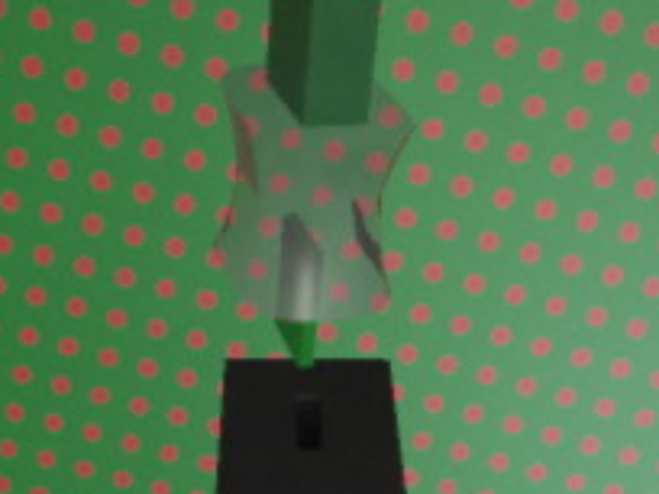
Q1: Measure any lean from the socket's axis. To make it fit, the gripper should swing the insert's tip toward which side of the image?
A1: Right
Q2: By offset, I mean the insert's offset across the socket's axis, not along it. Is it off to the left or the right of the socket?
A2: left
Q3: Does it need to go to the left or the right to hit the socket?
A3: right
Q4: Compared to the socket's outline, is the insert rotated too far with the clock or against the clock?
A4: against
